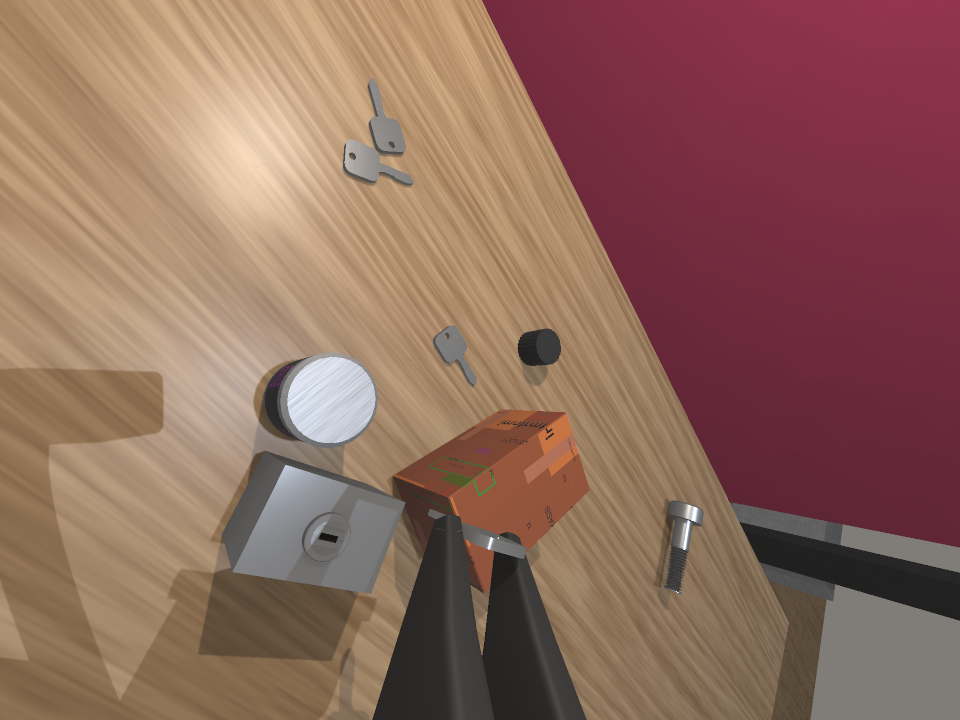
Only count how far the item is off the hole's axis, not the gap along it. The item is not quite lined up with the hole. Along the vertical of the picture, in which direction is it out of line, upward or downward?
Upward
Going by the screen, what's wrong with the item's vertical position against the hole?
It's high
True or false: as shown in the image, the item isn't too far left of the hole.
True
